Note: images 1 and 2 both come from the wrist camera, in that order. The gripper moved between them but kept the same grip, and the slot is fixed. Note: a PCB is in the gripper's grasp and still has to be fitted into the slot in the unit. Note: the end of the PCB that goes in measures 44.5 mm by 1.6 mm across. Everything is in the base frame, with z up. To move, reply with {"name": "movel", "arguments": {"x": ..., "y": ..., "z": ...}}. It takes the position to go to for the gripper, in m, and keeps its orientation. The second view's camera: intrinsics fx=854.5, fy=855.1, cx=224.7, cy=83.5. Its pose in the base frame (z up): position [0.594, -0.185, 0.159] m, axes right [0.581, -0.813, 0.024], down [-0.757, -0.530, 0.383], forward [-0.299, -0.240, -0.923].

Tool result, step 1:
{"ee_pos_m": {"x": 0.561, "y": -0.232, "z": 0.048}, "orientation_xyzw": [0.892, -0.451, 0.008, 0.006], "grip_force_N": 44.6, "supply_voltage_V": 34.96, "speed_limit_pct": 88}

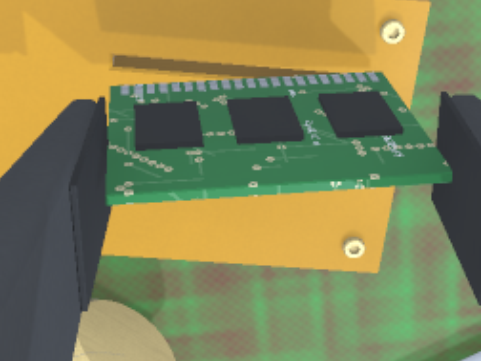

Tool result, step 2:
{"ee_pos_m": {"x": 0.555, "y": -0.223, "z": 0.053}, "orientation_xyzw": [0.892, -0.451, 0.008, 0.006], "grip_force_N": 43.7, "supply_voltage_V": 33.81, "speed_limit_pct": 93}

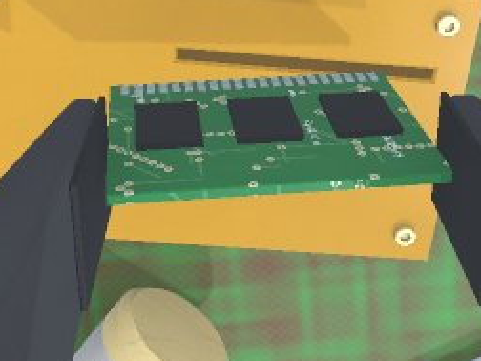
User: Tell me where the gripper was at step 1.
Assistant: {"x": 0.561, "y": -0.232, "z": 0.048}
